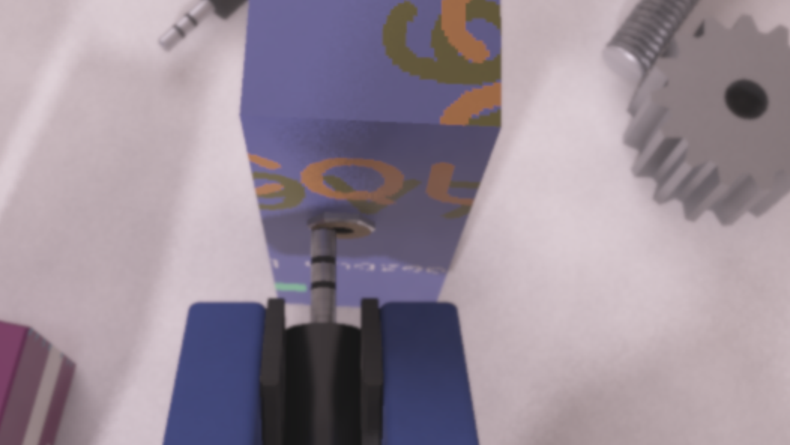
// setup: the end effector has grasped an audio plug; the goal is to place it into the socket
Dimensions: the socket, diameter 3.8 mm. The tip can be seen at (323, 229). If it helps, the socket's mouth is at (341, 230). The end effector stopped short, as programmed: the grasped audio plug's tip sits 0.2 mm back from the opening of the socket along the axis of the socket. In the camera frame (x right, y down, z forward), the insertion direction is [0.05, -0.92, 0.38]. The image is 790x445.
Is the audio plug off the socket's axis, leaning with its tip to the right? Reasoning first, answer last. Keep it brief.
Tip at (323, 229)
20 mm back along its center line: (323, 374)
If it were straight, that would be at (315, 374)
The difference has a component of 7.3 px to the right
At about 7.51 px/mm, that's 7.3 / 7.51 = 1.0 mm
Its tail end leans asin(1.0 / 20) = 3° that way, so its tip points to the left
Answer: No
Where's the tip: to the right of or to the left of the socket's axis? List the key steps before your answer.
Tip at (323, 229), socket at (341, 230)
Gap along the axis ≈ 0.2 mm
Pushed straight in, it lands at (323, 227)
Its miss has a component of 17.5 px to the left
Scale that way ≈ 7.15 px/mm
Offset = 17.5 / 7.15 = 2.4 mm
Answer: Left
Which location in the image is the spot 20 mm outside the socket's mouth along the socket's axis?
(334, 375)
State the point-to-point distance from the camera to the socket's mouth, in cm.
16.4 cm
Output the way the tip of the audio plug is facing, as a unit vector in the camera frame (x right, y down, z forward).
[0.00, -0.93, 0.38]
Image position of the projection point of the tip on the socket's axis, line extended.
(341, 231)
